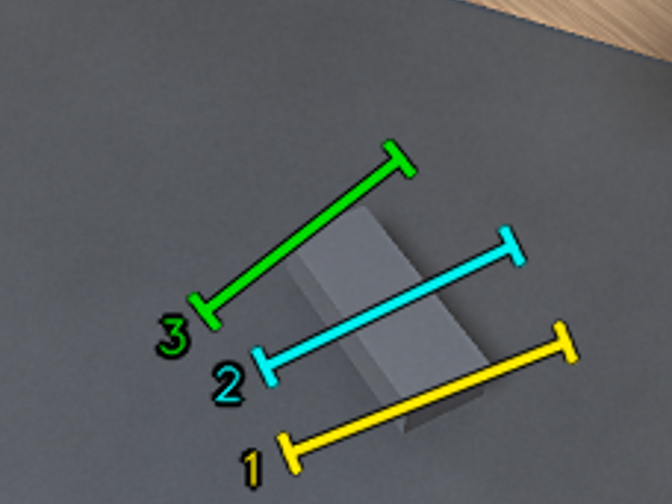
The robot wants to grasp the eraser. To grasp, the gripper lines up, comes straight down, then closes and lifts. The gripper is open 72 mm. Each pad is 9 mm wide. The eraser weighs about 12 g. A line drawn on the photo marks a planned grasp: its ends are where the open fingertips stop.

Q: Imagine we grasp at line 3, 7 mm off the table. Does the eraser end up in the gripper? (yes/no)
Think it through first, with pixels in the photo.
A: Open fingertips: (204, 311) and (399, 158)
Way in: clear.
The fingers overlap it by 5 mm from their tips.
They meet a corner or a slope.
That's too steep for friction to hold.
Answer: no
